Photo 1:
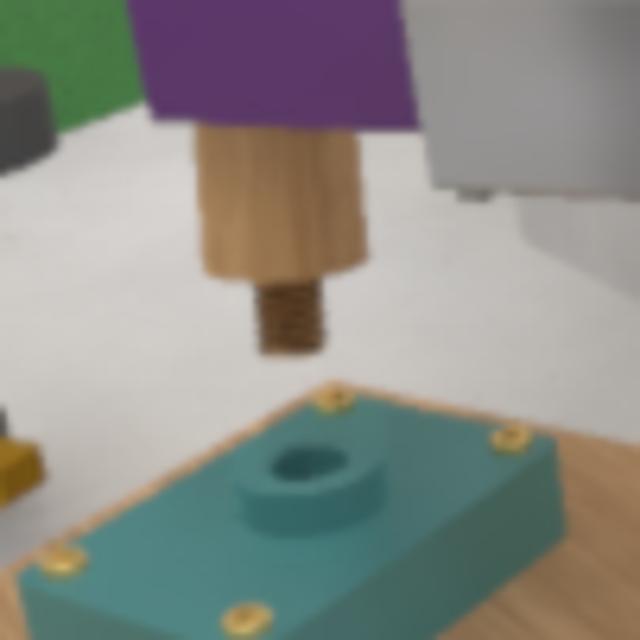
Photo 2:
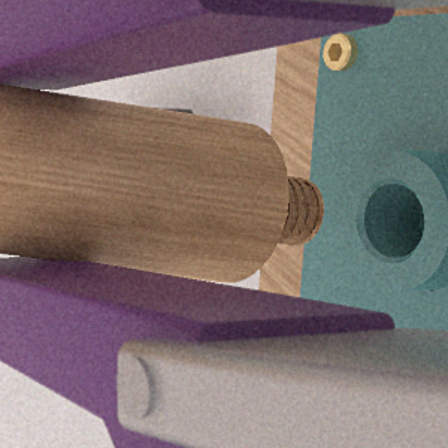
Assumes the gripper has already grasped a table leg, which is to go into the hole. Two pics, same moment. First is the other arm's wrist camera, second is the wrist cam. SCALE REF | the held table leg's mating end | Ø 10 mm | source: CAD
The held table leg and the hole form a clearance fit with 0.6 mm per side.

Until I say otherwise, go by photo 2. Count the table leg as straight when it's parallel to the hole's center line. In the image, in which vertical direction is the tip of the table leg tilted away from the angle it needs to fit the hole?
Down

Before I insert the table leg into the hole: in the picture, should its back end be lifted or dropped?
Dropped

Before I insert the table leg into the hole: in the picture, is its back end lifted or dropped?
Lifted

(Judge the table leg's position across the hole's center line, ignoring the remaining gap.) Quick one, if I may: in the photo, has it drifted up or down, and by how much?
Up, 1.5 mm

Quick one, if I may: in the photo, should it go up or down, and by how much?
Down, 1.5 mm

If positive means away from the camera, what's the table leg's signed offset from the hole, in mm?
+0.7 mm

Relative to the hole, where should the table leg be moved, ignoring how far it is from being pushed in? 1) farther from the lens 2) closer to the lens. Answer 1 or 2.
2

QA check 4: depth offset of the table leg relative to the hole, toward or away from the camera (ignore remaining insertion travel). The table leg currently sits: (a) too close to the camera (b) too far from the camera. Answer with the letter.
b
